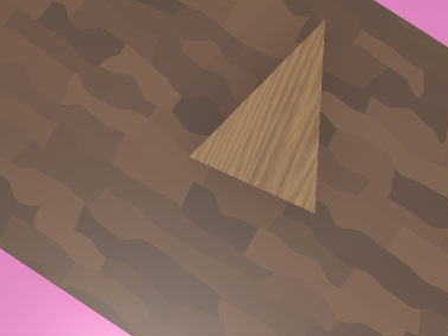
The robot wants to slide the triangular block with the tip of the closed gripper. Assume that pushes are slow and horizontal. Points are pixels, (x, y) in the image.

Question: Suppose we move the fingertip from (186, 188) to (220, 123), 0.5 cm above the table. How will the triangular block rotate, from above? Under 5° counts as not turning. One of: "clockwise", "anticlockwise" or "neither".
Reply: clockwise
